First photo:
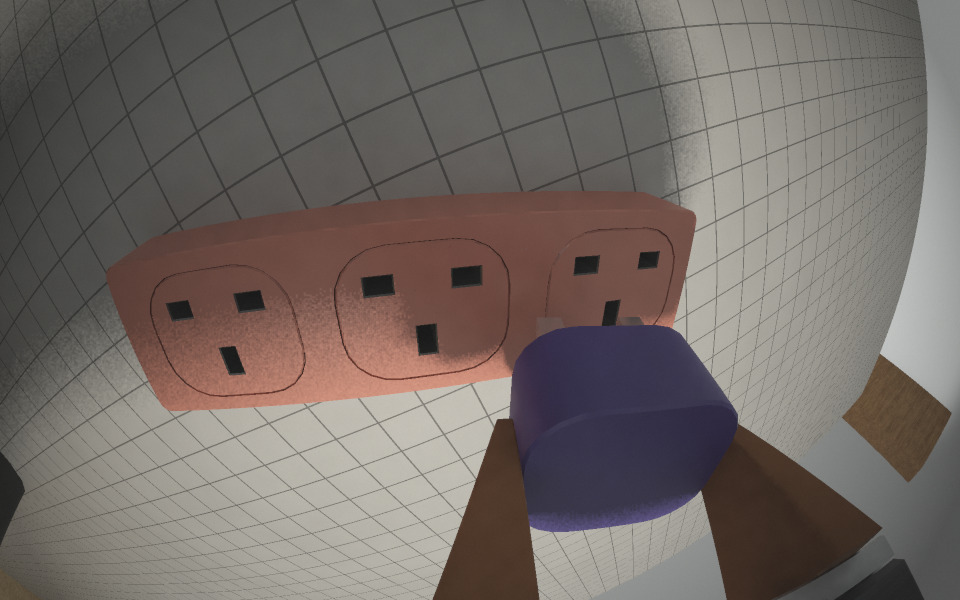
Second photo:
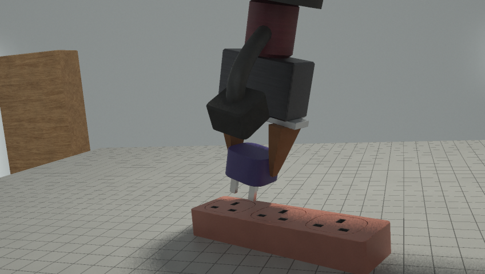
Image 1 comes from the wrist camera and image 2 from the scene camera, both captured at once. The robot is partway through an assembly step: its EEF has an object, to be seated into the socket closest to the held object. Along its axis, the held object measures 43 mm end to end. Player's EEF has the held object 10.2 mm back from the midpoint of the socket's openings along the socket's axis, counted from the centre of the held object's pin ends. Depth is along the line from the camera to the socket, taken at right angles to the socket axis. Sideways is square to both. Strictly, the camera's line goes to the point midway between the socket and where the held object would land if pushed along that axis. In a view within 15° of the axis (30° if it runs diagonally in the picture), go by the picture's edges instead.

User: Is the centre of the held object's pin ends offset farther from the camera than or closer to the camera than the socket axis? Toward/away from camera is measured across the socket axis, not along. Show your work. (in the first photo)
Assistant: The first photo: tip at (583, 352), socket at (614, 292)
The second photo: tip at (248, 193), socket at (230, 205)
Let g be the gap along the axis, d the offset away from the first photo's camera, and s the offset downward in the first photo
s ≈ 18.5 mm
In the first photo it looks 3.9 mm out along the axis: 0.68 g + 0.73 d - 0.09 s = 3.9
In the second photo it looks 9.6 mm out along the axis: 0.96 g + 0.29 d + 0.02 s = 9.6
Solving: g = 10.2 mm, d = -1.9 mm
Answer: Closer

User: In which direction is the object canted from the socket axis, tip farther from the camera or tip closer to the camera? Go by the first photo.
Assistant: Farther

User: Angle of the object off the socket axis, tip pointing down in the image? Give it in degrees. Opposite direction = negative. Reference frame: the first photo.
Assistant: -10

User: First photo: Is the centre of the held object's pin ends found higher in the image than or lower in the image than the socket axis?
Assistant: Lower
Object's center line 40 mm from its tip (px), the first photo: (625, 468)
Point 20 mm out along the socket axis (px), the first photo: (654, 325)
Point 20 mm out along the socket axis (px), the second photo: (228, 185)
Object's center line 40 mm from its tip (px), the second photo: (254, 153)
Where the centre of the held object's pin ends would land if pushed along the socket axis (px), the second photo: (249, 204)
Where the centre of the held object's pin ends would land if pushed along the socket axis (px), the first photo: (567, 333)
